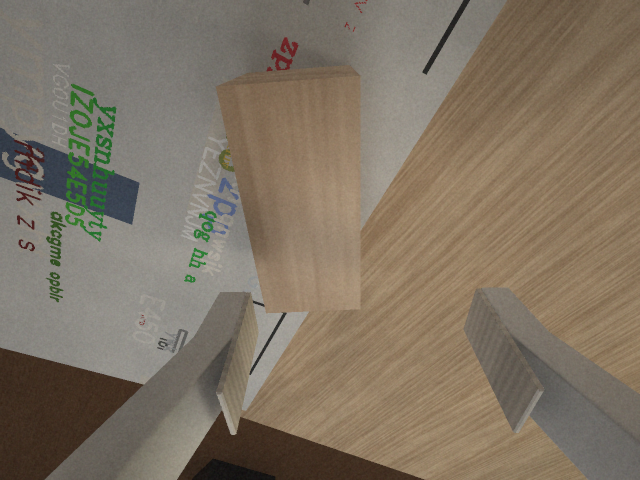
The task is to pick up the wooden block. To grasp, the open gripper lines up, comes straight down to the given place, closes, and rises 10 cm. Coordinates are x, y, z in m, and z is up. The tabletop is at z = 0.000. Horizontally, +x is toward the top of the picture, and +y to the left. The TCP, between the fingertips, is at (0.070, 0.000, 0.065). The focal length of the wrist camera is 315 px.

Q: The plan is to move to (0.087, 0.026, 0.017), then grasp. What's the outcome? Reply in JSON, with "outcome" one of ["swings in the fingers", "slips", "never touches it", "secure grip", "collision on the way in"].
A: {"outcome": "secure grip"}

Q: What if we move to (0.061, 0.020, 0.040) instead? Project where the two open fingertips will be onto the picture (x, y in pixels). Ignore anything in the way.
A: (219, 282) and (388, 279)

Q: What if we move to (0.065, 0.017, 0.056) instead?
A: (214, 304) and (406, 300)

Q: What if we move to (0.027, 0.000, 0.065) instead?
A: (267, 392) and (440, 390)

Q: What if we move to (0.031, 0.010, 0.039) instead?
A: (253, 332) and (401, 330)

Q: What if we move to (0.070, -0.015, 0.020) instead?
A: (310, 237) and (464, 233)
